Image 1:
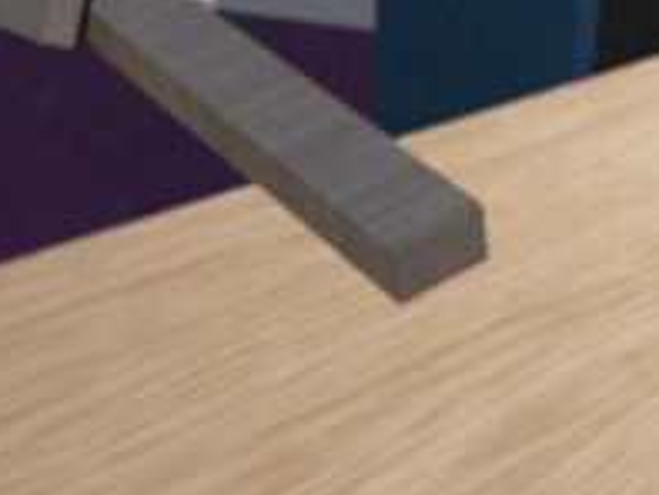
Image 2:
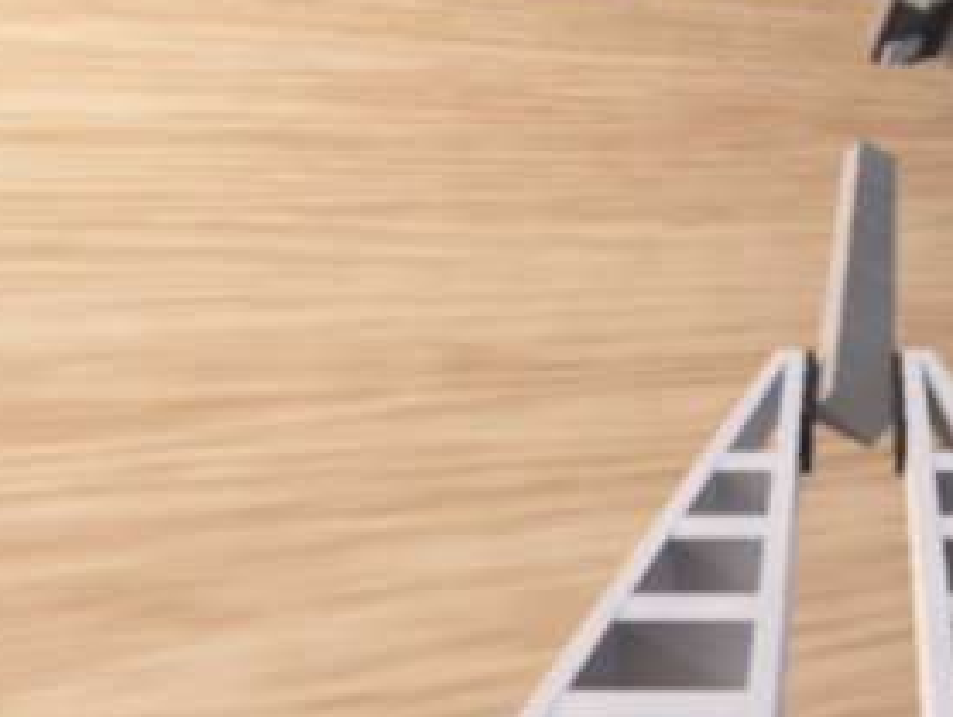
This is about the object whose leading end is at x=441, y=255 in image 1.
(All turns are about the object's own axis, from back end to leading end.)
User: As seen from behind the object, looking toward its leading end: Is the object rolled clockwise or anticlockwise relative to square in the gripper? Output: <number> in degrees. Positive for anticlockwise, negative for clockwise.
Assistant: -31
